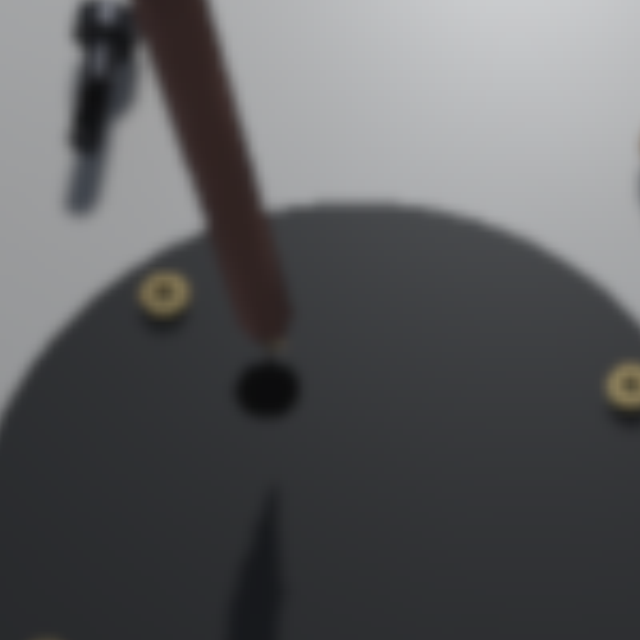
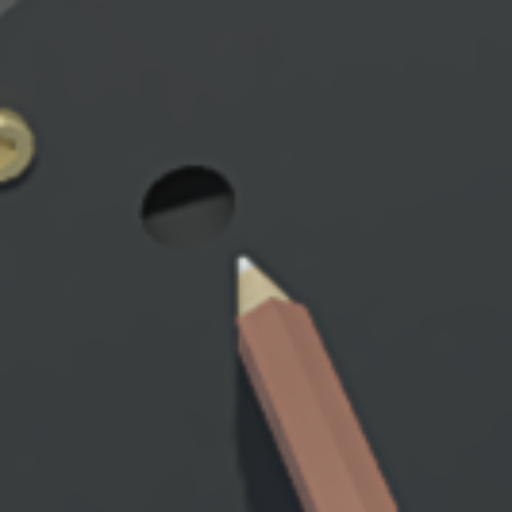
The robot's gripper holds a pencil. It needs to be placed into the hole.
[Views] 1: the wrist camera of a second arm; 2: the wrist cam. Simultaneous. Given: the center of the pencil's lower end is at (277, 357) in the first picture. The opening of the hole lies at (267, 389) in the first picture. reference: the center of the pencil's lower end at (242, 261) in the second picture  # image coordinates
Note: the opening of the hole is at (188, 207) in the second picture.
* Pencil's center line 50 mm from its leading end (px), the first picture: (214, 146)
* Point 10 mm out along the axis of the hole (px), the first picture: (258, 355)
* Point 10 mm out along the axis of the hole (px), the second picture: (214, 264)
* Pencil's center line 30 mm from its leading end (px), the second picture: (328, 460)
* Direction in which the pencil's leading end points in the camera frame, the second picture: [-0.32, -0.70, 0.64]
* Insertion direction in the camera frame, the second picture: [-0.33, -0.68, 0.66]
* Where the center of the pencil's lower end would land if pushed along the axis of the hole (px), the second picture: (214, 202)
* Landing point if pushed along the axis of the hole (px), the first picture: (286, 392)
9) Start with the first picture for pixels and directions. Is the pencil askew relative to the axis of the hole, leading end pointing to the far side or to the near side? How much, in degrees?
Far side, 1°
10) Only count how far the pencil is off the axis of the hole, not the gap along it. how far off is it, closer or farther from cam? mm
closer, 1 mm
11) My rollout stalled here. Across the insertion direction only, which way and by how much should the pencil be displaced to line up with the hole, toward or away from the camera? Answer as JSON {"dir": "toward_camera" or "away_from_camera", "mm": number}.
{"dir": "away_from_camera", "mm": 1}
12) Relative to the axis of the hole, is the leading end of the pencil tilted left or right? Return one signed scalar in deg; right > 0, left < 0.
1
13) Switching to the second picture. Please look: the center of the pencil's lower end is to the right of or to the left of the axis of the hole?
Right
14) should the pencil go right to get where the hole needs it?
no
